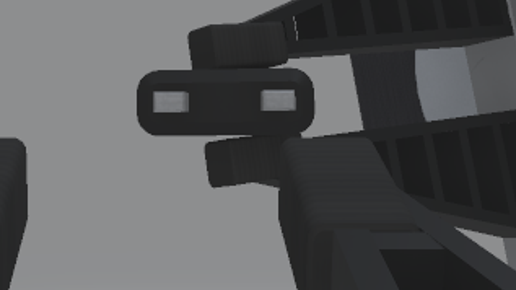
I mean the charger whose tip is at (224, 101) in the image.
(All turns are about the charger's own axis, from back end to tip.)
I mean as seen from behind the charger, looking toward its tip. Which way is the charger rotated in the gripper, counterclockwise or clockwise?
Counterclockwise
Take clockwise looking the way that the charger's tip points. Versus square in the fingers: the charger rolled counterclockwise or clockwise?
Counterclockwise
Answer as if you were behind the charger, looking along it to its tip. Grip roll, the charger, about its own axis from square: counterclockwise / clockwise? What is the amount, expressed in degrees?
8° counterclockwise
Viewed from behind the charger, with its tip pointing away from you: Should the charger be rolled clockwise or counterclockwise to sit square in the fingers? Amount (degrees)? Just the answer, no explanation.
8° clockwise
